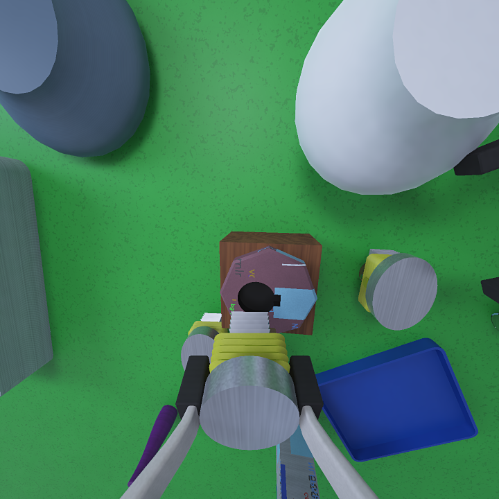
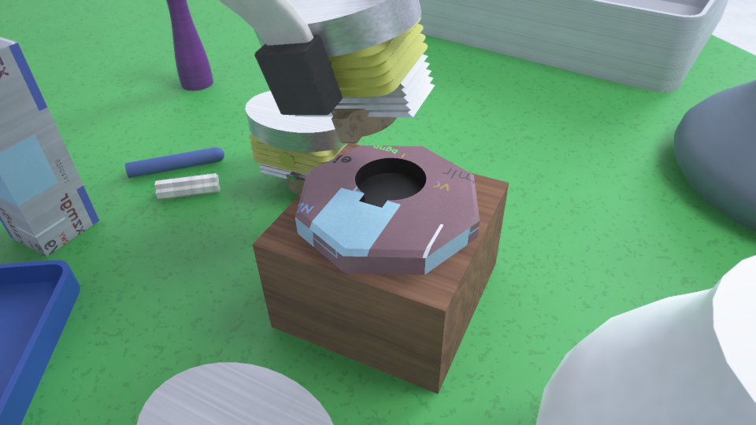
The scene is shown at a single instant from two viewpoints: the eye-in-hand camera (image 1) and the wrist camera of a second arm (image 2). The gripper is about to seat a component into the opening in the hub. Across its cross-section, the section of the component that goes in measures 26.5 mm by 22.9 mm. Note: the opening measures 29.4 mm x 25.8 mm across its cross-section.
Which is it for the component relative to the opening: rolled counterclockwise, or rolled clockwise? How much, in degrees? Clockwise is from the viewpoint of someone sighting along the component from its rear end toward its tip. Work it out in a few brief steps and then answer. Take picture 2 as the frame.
Across its tip, its midline runs from [342, 118] to [395, 119]
Matched to the opening, that would run from [342, 118] to [395, 119]
So it's rolled about 0°
Final answer: 0 degrees

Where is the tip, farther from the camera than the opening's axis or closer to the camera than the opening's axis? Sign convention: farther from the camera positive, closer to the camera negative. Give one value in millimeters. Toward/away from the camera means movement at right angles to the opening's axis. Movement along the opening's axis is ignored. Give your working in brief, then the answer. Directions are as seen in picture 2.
Picture 2: tip at [368, 118], opening at [390, 178]
Picture 1: tip at [249, 330], opening at [256, 299]
Let g be the gap along the axis, d the offset away from picture 2's camera, and s the offset to the right in picture 2
s ≈ -7.3 mm
In picture 2 it looks 20.4 mm out along the axis: 0.8 g + 0.59 d + 0.01 s = 20.4
In picture 1 it looks -1.1 mm across the axis (right is positive): -0.84 d - 0.54 s = -1.1
Solving: g = 21.2 mm, d = 6.0 mm
Final answer: 6.0

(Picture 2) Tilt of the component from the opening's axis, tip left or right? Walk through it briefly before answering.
Tip at [368, 118]
30 mm back along its center line: [341, 37]
If it were straight, that would be at [365, 34]
The difference has a component of 24.4 px left
At about 3.22 px/mm, that's 24.4 / 3.22 = 7.6 mm
Its rear end leans asin(7.6 / 30) = 15° that way, so its tip points right
Final answer: Right
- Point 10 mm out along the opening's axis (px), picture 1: [254, 307]
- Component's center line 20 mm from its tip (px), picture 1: [249, 364]
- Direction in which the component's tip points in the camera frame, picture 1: [0.00, -0.47, 0.88]
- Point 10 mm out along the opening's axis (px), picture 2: [390, 155]
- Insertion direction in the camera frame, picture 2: [0.02, 0.77, 0.64]
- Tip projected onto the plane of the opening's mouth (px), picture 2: [370, 168]
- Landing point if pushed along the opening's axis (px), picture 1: [252, 310]
